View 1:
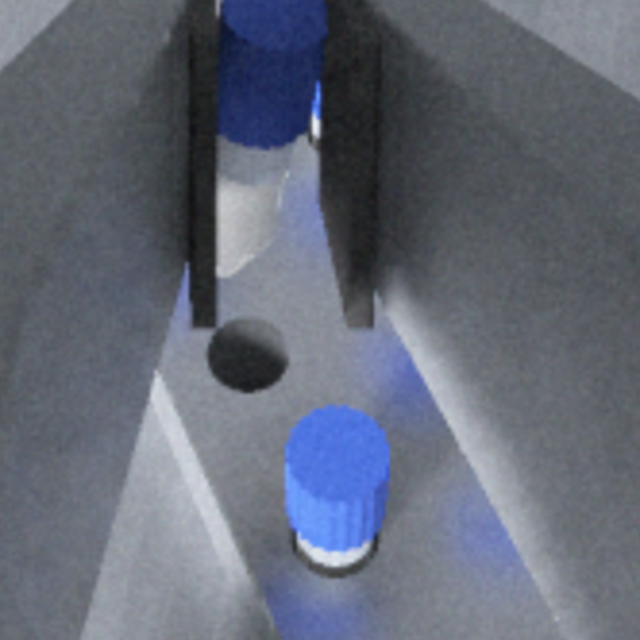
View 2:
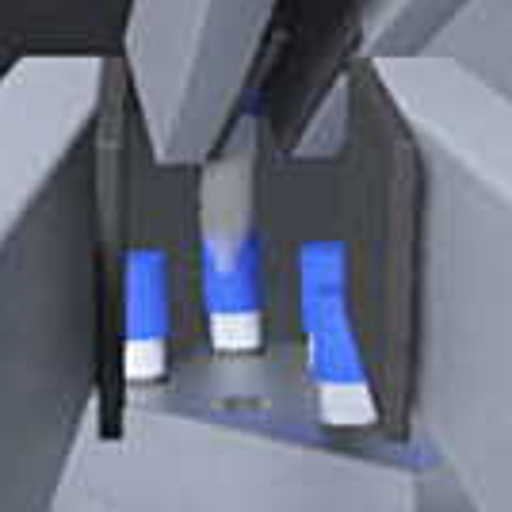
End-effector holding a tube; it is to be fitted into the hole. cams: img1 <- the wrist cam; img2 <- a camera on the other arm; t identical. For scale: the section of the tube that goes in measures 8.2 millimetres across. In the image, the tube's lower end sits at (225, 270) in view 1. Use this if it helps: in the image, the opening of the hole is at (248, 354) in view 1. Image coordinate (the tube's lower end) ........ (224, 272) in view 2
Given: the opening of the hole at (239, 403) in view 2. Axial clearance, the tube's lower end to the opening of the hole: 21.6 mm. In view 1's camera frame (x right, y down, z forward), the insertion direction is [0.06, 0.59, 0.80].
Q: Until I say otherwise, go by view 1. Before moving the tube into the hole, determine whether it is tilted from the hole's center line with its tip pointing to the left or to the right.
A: Left

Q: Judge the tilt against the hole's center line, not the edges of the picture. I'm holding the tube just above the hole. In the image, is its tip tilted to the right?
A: No

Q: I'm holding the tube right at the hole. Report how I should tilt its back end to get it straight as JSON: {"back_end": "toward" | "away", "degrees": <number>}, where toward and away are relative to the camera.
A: {"back_end": "toward", "degrees": 8.5}

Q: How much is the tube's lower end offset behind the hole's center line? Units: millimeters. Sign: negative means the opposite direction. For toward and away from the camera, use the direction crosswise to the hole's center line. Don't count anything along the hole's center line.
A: -1

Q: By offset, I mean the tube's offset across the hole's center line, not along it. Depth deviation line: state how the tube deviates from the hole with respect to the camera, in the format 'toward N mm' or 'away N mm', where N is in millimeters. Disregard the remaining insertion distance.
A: toward 1 mm
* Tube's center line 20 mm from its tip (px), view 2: (229, 145)
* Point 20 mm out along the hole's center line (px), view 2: (233, 280)
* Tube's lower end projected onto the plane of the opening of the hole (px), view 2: (231, 407)
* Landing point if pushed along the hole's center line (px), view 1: (231, 362)
